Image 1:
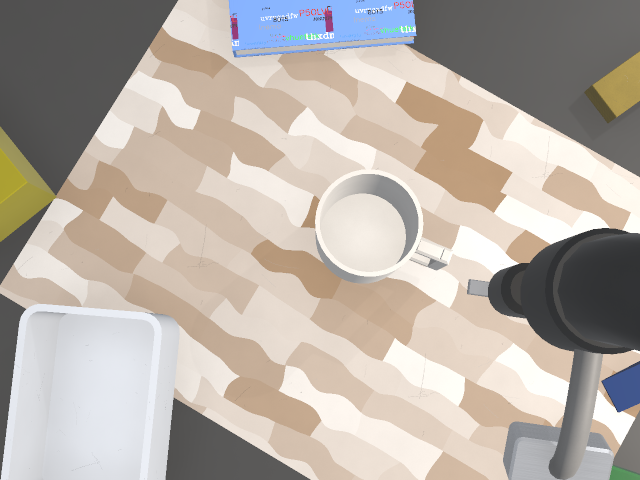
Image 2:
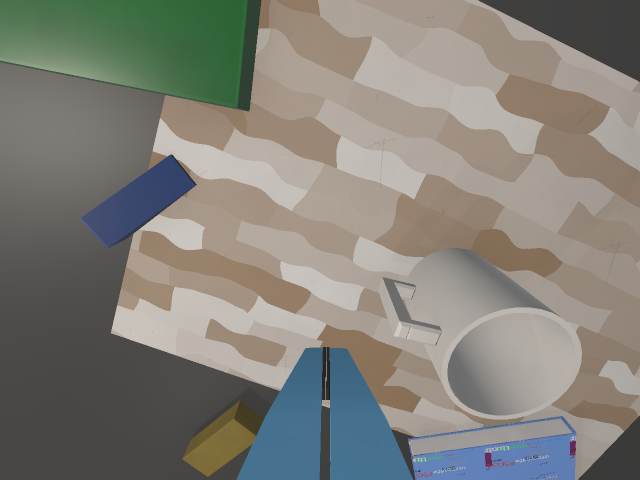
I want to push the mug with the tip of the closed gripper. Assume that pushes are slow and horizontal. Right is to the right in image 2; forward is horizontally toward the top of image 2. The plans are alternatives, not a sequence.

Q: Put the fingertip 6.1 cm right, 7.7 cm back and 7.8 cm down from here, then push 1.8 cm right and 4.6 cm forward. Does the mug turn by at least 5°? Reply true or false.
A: true

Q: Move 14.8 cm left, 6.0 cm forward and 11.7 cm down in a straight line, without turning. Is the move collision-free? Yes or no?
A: Yes

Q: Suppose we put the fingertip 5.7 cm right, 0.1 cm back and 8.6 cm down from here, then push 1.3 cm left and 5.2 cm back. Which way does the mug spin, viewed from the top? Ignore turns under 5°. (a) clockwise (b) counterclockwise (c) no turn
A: b

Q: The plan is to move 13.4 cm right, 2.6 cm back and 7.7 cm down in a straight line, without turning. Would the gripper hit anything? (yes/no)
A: yes
